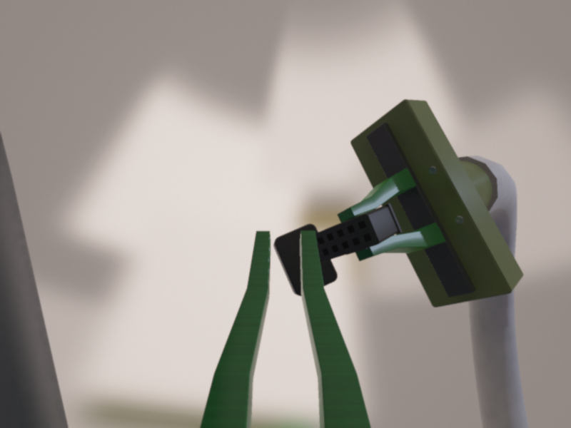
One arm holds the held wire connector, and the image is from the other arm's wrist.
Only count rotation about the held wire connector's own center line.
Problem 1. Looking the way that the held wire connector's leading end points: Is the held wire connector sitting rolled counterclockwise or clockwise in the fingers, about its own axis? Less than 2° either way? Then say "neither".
Counterclockwise
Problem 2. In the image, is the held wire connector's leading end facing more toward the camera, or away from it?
Toward
